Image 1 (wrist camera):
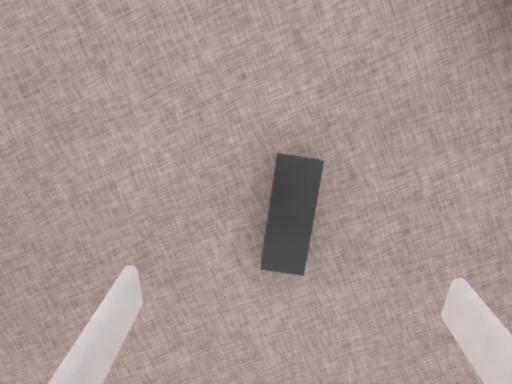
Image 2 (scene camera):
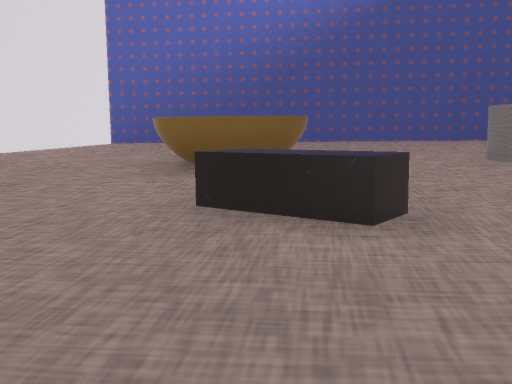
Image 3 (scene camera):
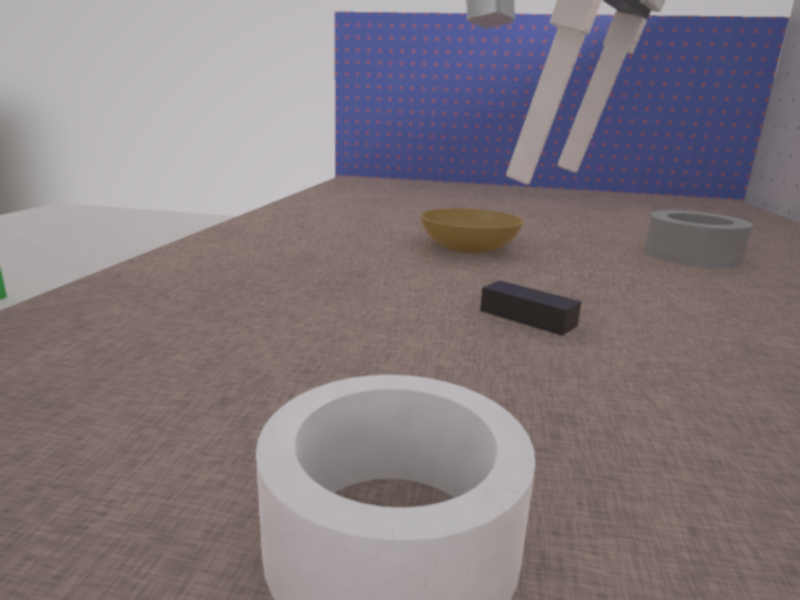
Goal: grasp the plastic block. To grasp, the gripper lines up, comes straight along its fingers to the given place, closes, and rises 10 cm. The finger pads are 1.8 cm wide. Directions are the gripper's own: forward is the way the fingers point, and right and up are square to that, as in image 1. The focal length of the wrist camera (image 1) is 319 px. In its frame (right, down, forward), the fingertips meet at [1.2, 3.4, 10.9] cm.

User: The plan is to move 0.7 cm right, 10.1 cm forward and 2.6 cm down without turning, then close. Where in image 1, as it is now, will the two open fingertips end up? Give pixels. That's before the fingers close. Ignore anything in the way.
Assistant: [211, 214] and [367, 219]

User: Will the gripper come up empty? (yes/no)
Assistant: no

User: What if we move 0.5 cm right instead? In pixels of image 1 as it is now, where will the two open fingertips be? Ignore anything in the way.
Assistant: [157, 285] and [460, 297]
